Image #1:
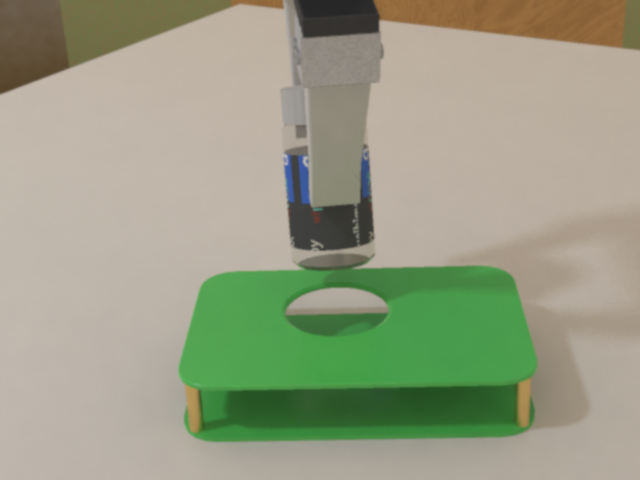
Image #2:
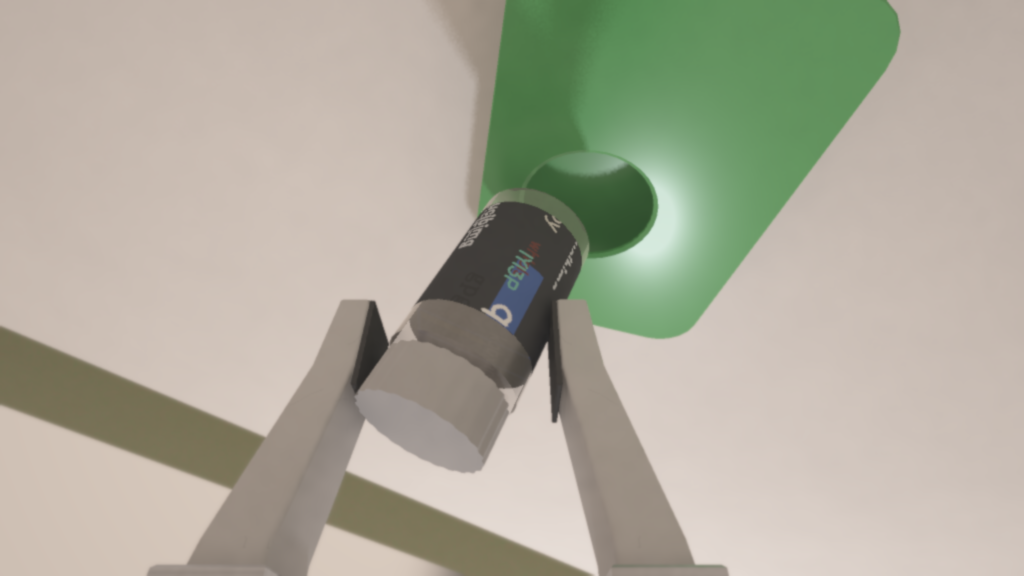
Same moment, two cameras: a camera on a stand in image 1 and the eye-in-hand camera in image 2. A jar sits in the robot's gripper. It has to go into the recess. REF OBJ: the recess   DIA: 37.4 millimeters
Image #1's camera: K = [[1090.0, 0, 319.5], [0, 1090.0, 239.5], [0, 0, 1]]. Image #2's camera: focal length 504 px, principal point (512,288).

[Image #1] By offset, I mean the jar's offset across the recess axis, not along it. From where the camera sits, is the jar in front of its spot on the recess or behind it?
behind
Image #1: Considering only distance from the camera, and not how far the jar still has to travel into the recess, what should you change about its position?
Move it closer to the camera
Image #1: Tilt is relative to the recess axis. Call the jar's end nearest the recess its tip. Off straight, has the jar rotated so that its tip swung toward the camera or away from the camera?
Toward the camera
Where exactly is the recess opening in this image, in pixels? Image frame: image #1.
(336,308)
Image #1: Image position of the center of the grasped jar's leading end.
(333,261)
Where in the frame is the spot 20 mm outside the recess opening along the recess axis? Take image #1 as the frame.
(335,258)
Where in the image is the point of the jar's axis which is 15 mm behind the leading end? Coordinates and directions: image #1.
(331,221)
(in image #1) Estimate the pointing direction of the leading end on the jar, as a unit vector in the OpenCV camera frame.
[0.07, 0.97, 0.21]
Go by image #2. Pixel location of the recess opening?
(586,209)
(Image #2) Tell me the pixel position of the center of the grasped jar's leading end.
(537,230)
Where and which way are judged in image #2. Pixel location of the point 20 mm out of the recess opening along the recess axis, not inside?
(580,258)
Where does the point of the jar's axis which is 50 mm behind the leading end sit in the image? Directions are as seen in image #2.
(451,376)
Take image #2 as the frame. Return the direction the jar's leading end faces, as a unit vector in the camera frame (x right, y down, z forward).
[0.40, -0.70, 0.60]
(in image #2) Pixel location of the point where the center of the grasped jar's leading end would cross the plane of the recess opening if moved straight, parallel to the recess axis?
(543,201)
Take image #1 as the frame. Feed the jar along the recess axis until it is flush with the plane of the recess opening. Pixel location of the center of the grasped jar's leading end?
(335,291)
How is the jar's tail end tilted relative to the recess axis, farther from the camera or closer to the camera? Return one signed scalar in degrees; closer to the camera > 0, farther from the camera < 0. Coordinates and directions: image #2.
-1
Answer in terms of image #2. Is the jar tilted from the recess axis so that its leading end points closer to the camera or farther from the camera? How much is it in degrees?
Closer, 1 degree
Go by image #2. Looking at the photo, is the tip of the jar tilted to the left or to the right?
To the right.
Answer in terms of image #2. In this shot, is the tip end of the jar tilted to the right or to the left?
It's tilted to the right.
